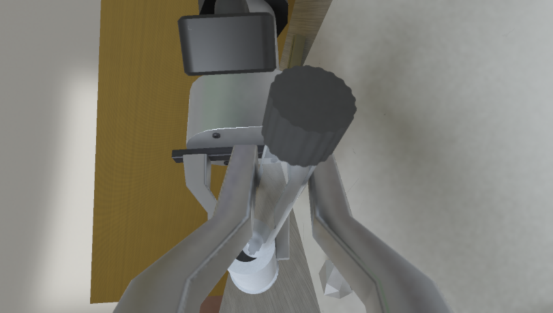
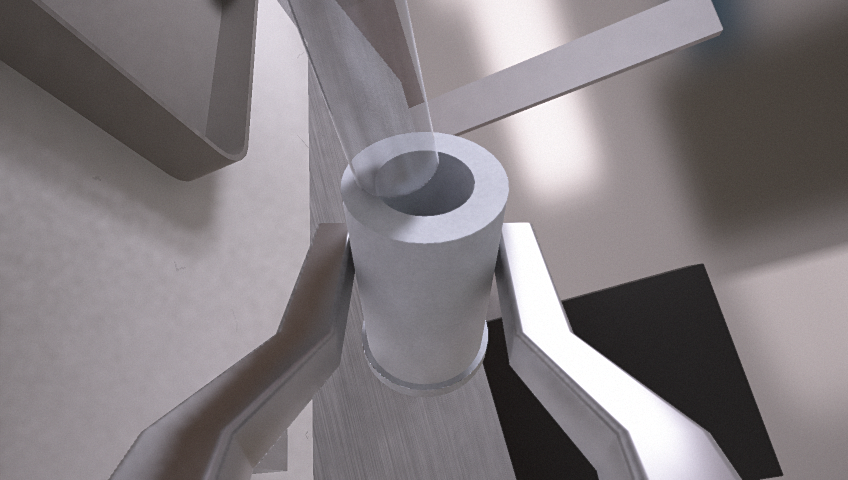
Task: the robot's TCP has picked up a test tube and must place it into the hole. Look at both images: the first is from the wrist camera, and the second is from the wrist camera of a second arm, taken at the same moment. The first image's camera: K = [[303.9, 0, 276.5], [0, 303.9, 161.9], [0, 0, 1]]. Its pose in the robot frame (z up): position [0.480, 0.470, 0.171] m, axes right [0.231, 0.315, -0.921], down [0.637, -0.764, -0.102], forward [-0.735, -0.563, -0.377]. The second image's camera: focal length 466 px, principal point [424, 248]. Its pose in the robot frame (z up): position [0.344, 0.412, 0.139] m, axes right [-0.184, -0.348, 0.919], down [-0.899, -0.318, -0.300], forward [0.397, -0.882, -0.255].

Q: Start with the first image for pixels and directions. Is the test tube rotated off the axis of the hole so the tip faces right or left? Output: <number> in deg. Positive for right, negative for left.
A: -10
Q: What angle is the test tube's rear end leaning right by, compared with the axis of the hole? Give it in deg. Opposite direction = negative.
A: 10
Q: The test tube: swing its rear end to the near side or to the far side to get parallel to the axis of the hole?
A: far side
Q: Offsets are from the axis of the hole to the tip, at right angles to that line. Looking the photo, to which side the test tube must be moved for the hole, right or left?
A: Left
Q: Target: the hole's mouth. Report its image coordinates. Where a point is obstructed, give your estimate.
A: [246, 244]
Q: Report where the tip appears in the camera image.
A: [255, 243]
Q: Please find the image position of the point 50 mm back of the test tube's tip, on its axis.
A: [270, 206]
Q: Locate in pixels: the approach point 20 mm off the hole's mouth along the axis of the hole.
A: [242, 232]
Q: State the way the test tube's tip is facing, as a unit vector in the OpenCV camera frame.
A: [-0.17, 0.50, 0.85]
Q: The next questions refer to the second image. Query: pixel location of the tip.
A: [397, 171]
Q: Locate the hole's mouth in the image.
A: [424, 181]
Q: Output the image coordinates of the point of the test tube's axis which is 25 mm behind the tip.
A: [355, 26]
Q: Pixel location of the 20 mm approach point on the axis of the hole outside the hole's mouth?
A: [424, 75]
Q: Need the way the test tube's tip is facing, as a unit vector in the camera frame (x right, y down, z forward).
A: [0.19, 0.66, 0.73]
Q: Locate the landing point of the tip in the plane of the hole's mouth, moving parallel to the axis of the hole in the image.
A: [398, 180]
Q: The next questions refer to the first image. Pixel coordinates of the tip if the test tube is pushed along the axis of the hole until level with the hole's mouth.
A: [255, 244]
